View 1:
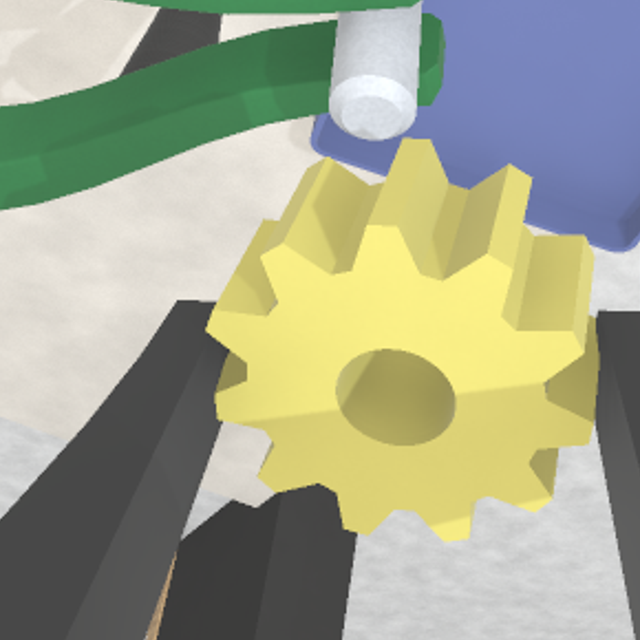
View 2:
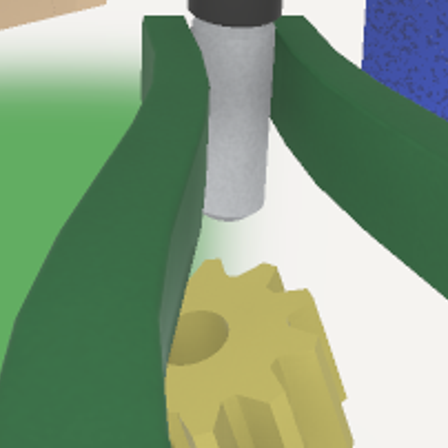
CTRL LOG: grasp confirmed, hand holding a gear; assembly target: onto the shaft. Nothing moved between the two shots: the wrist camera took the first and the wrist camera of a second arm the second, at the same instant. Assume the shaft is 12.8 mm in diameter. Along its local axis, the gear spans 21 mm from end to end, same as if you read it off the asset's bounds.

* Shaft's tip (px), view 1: (371, 118)
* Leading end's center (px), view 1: (425, 300)
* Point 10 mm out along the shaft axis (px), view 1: (367, 168)
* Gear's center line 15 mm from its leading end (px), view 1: (404, 368)
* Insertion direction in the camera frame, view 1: [0.01, -0.82, 0.57]
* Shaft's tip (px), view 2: (223, 206)
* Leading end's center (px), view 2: (190, 337)
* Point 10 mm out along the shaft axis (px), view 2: (220, 259)
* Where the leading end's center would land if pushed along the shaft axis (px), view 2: (197, 178)
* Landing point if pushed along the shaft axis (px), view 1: (432, 127)
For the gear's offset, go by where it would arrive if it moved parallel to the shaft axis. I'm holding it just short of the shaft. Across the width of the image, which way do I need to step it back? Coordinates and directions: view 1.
To the left.
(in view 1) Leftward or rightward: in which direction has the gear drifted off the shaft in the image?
Rightward
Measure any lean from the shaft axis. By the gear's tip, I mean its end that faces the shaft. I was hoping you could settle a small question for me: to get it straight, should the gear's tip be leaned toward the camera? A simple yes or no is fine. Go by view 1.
Yes
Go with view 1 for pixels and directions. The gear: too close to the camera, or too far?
Too far
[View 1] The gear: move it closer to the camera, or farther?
Closer
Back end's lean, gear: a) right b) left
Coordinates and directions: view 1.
b
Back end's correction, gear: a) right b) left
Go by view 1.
a
